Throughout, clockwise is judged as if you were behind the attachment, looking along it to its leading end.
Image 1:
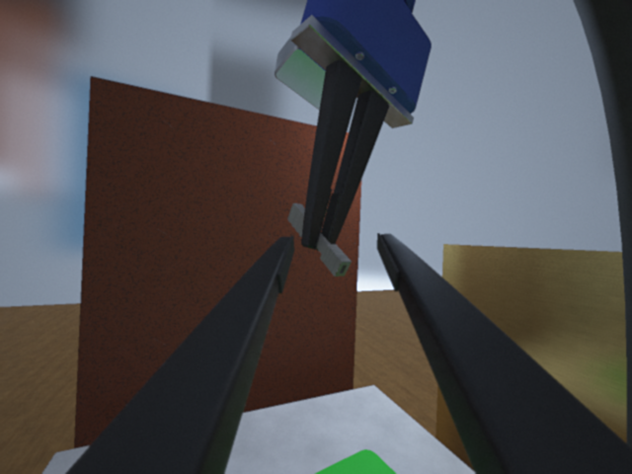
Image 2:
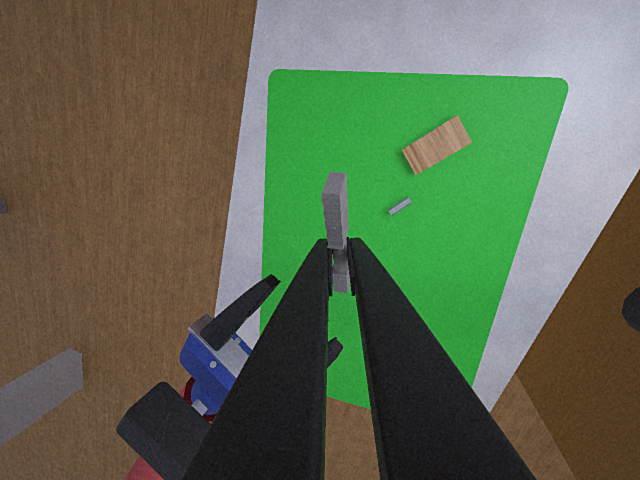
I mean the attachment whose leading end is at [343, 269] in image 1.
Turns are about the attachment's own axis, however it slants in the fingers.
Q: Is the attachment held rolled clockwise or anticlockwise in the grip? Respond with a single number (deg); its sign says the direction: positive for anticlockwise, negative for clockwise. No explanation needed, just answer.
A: -12
